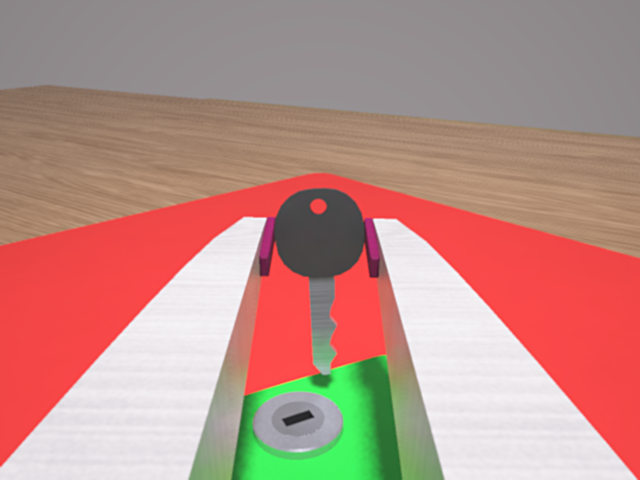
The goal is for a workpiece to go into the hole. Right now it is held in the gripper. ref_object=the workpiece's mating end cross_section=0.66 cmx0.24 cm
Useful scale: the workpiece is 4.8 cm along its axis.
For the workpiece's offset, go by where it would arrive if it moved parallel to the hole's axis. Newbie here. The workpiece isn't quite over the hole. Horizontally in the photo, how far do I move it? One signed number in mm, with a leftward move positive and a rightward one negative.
+7.3 mm
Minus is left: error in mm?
7.3 mm
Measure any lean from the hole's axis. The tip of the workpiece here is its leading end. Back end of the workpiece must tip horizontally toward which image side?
Right
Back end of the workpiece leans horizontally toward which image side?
Left
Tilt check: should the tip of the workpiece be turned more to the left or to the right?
left
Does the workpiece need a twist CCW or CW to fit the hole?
It needs a 27° twist CCW.
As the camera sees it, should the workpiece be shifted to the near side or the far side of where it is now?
the near side
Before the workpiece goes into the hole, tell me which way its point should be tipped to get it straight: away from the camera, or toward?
Away
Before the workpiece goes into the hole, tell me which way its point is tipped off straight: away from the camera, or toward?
Toward
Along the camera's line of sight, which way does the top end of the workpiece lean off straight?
Away from the camera
